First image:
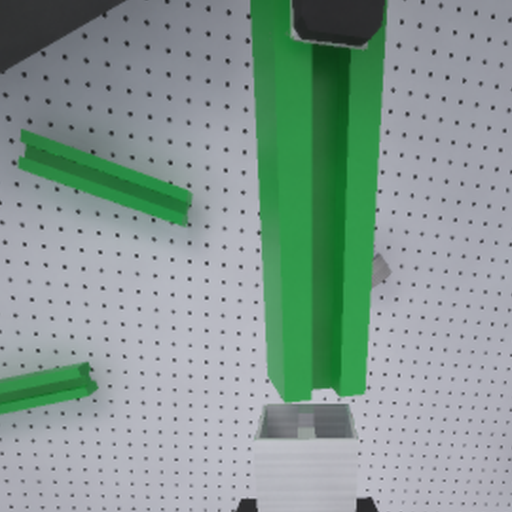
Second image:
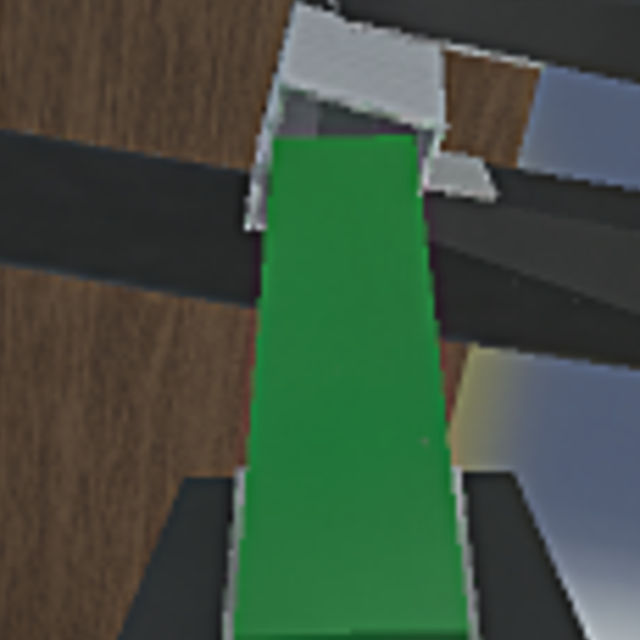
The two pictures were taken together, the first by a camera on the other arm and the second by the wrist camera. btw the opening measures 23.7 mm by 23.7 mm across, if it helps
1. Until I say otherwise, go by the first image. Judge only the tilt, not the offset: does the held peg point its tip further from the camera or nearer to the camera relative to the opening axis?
Further
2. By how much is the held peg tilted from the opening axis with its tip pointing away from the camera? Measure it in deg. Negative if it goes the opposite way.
2
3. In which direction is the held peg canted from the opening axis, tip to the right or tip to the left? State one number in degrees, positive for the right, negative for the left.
0
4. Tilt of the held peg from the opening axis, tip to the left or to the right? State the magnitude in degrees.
0°
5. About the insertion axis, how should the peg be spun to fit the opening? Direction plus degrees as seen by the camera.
CW 16°
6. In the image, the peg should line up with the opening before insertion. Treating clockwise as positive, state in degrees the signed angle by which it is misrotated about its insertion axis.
-16°
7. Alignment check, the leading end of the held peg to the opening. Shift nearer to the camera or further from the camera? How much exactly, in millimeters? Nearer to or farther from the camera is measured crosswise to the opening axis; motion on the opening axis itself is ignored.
0.1 mm further
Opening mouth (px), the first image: (306, 420)
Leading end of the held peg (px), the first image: (313, 384)
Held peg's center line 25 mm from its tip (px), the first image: (314, 286)
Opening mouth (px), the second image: (342, 177)
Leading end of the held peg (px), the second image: (344, 198)
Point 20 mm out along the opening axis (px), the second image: (338, 243)
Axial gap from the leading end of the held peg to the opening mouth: 10.1 mm
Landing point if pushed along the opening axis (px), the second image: (346, 166)
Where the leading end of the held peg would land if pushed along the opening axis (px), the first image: (313, 420)
